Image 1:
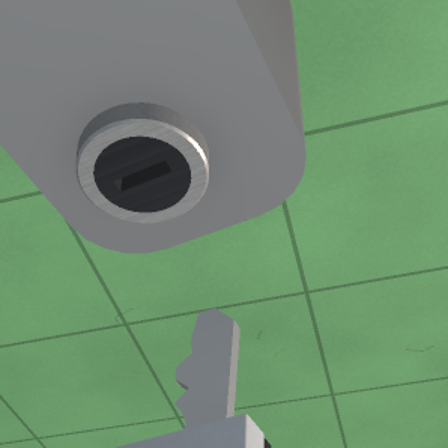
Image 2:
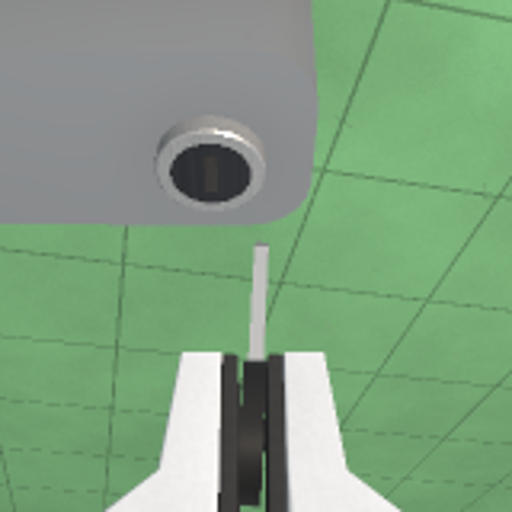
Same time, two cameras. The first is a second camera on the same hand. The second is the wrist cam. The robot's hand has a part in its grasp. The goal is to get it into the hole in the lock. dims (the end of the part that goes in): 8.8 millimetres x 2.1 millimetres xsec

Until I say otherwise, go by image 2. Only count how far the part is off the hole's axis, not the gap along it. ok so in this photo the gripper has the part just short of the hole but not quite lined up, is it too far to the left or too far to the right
too far to the right

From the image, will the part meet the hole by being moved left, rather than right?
Yes

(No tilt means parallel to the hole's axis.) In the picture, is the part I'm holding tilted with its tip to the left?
No

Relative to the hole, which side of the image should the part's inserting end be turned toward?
Left

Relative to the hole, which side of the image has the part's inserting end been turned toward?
Right

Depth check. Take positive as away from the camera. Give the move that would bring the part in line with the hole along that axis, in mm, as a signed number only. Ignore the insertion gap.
+7.1

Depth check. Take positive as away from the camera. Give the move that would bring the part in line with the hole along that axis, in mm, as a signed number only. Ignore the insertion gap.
+7.1

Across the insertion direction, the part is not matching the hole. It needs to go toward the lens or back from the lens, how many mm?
Back from the lens, 7.1 mm.

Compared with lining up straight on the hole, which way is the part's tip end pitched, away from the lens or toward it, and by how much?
Toward the lens, 4°

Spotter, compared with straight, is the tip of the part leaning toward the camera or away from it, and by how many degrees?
Toward the camera, 4°

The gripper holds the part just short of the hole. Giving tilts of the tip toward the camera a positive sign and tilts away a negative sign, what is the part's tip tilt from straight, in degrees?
+4°
